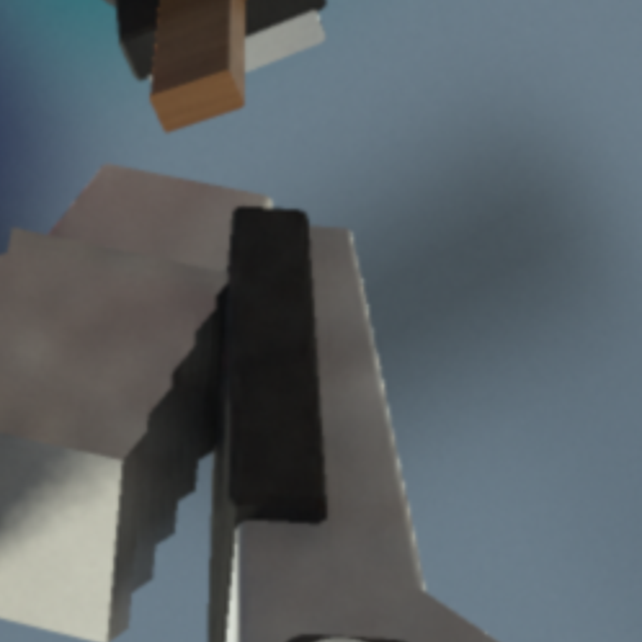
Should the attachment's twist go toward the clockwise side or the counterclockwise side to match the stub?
counterclockwise
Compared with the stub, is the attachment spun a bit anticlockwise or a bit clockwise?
clockwise
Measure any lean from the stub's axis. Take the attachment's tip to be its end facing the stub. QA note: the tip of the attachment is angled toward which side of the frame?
Right
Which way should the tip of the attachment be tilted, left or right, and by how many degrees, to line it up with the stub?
Left, 14 degrees
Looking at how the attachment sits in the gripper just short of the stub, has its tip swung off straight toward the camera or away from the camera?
Its tip has swung 5° away from the camera.
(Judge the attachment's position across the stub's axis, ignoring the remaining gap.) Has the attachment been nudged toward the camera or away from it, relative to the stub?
Away from it
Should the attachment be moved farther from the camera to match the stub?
No
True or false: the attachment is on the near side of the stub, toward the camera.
False
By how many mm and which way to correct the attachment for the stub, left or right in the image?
0.6 mm right
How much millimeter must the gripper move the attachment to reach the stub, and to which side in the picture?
0.6 mm to the right
